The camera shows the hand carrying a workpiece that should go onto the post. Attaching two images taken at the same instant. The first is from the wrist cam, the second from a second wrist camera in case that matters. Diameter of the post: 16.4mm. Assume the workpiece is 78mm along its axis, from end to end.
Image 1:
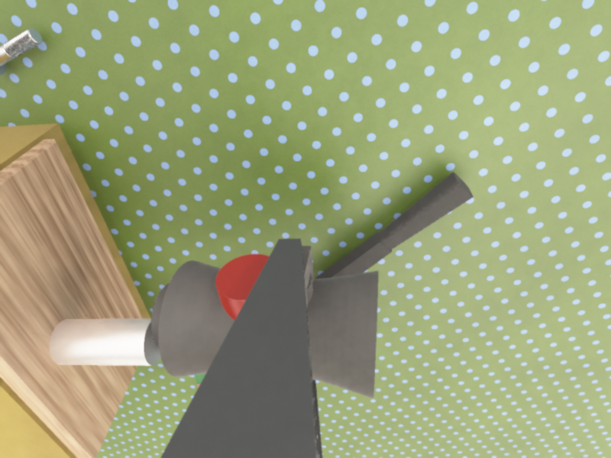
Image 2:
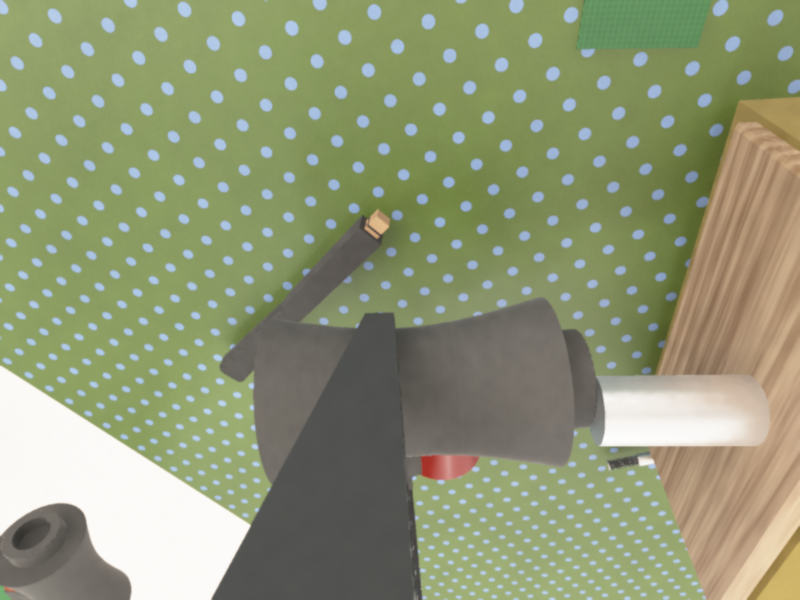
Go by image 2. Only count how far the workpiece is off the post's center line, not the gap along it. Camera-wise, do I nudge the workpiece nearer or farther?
nearer
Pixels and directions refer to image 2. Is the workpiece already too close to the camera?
No
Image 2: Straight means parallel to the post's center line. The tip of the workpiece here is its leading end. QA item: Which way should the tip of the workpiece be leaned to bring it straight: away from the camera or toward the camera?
The tip should be leaned 4.1° toward the camera.
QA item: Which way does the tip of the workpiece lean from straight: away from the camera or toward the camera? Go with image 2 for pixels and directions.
The tip leans 4.1° away from the camera.
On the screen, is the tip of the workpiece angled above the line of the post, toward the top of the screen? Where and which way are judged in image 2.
Yes
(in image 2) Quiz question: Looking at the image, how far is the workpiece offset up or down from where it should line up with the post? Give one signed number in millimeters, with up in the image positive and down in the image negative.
+8 mm
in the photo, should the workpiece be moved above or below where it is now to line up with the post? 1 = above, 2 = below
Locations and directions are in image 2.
2
